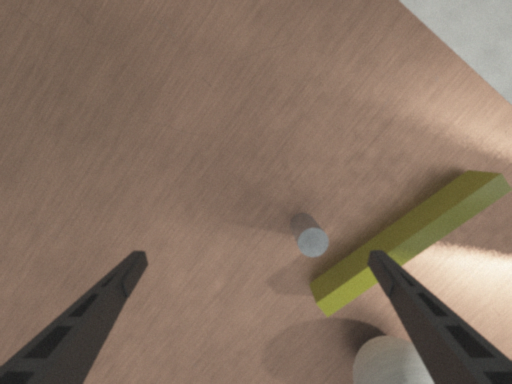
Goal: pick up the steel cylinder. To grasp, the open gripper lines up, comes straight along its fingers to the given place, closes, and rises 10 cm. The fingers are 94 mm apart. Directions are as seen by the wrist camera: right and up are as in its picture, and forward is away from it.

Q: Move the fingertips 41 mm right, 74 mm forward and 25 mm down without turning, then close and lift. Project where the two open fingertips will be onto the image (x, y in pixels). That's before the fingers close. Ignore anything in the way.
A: [248, 263] and [376, 263]

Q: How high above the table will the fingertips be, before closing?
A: 46 mm

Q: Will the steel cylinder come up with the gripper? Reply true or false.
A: false
